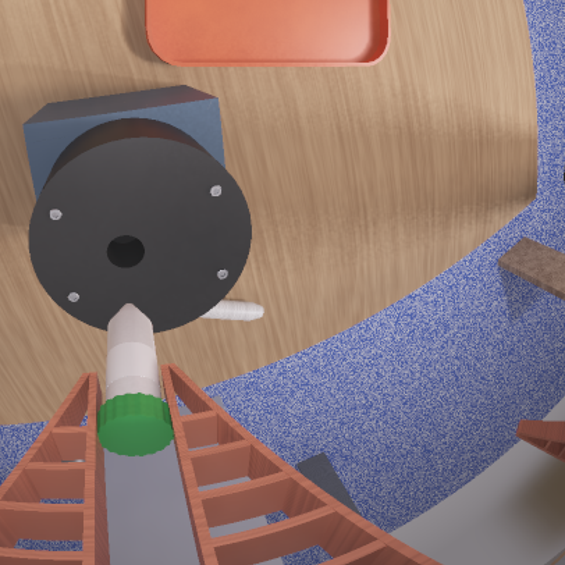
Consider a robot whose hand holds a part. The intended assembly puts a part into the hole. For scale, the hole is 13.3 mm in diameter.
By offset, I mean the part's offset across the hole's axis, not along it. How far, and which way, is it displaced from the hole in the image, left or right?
0.8 mm left

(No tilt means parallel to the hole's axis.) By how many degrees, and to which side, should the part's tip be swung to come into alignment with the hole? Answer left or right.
2 degrees, left
